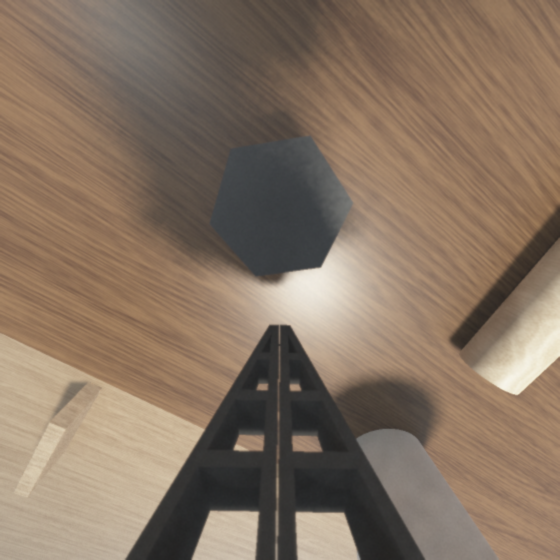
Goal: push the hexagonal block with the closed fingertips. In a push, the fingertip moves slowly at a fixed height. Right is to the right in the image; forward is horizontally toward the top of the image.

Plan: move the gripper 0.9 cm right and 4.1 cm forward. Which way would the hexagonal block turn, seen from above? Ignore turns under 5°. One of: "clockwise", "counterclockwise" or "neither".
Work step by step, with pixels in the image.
The push goes from (279, 331) to (304, 237).
In the image, it goes mostly up.
The center of mass is at (280, 208).
The push's line passes right of the center of mass.
Pushing up, right of the center of mass, turns it counterclockwise.
Answer: counterclockwise
